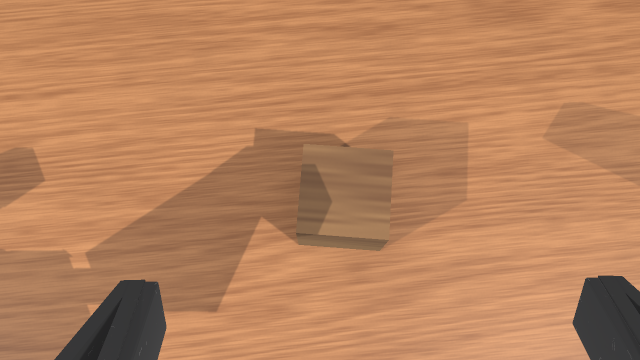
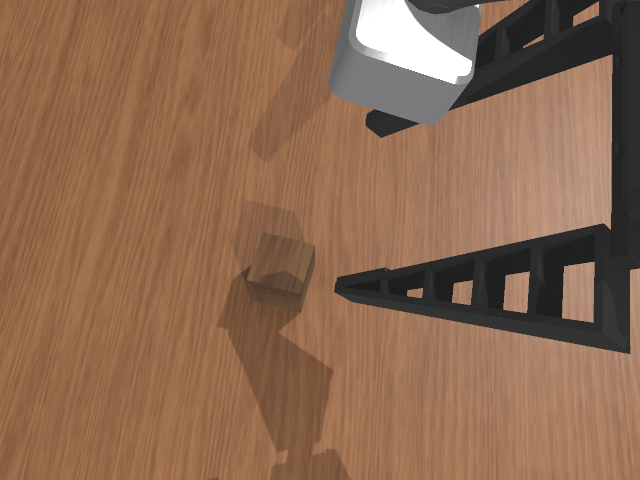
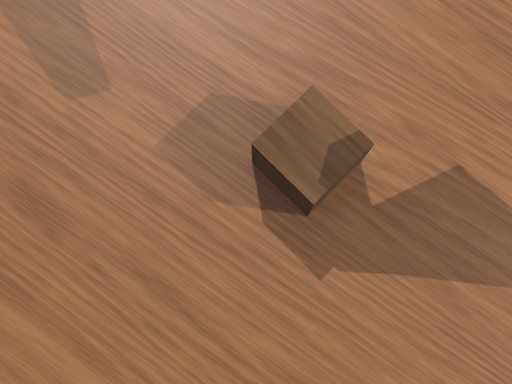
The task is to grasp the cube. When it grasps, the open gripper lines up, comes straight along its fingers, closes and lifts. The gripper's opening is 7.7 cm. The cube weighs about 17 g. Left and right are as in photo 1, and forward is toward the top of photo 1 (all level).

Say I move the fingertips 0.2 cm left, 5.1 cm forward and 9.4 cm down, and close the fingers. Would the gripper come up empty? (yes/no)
no

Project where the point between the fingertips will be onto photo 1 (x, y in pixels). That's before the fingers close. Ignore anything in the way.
[339, 166]

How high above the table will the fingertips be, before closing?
1.9 cm
